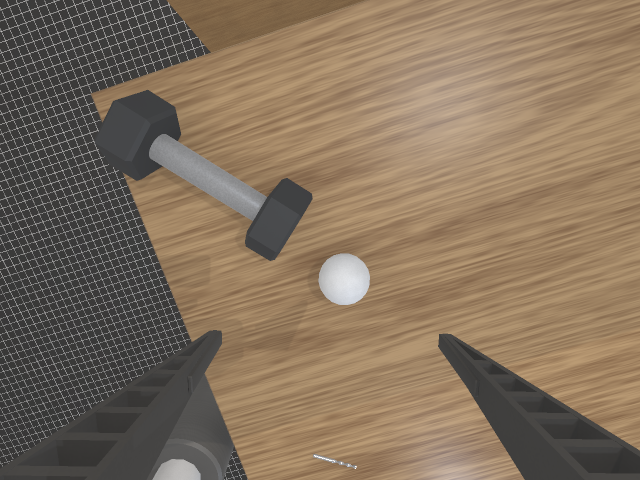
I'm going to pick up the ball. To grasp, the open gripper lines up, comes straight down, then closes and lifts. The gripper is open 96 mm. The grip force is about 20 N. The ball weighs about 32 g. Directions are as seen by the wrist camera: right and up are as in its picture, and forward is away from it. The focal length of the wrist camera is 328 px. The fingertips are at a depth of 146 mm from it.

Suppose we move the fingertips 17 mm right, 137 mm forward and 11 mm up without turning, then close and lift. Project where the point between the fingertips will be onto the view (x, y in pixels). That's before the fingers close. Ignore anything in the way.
[344, 277]

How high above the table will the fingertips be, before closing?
39 mm

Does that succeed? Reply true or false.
false
